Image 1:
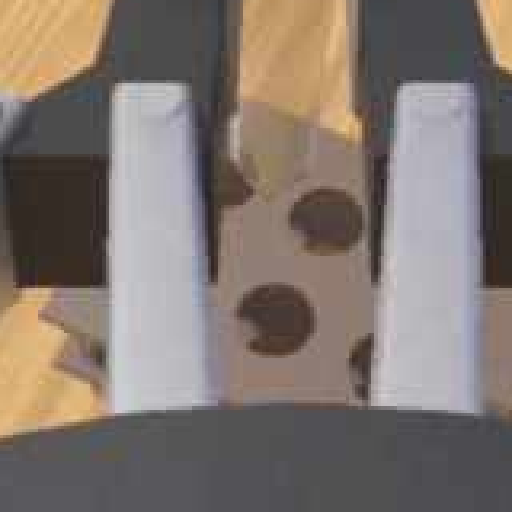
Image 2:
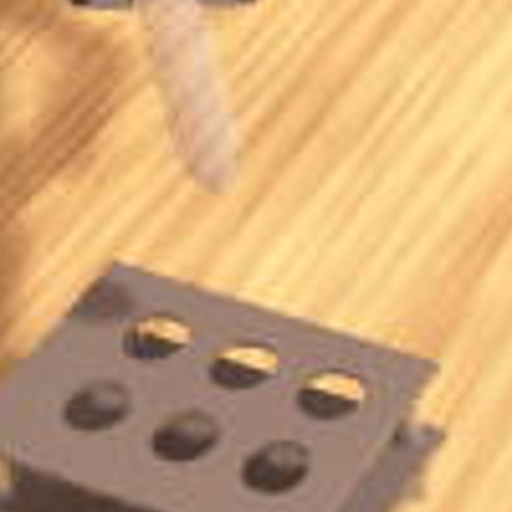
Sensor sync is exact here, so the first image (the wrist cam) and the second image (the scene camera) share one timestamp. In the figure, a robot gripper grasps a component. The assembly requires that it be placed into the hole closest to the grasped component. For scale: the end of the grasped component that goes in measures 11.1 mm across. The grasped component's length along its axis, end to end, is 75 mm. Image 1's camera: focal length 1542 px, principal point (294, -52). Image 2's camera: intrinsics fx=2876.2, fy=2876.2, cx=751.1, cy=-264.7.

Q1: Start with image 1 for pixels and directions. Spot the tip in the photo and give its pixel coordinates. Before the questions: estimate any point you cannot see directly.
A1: (269, 192)
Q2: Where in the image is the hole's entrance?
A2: (274, 319)
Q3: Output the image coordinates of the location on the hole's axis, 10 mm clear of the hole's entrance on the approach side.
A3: (274, 290)
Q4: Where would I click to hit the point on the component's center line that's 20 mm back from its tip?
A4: (277, 108)
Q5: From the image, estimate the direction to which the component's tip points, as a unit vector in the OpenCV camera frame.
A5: [-0.07, 0.67, 0.74]
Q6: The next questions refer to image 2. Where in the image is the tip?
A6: (218, 192)
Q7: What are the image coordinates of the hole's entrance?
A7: (241, 365)
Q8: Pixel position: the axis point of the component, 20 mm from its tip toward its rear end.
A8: (197, 112)
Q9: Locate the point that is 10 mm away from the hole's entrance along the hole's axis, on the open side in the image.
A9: (235, 327)
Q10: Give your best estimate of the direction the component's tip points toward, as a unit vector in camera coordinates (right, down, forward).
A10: [0.08, 0.81, 0.58]
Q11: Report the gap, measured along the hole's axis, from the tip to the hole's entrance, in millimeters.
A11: 42.7
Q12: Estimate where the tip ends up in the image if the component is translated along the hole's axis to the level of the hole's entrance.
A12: (244, 358)
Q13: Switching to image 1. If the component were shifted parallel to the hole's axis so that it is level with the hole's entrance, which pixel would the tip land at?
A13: (272, 329)
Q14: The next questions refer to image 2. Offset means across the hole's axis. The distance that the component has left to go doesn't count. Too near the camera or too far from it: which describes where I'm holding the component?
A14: Too far from it.
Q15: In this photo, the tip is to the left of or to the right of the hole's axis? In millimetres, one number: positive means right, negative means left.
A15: 0.7
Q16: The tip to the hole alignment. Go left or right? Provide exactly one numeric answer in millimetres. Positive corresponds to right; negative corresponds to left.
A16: -0.7
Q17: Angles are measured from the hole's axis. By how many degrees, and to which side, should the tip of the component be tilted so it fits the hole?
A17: 4.2° to the left
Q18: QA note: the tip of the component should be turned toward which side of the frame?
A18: Left
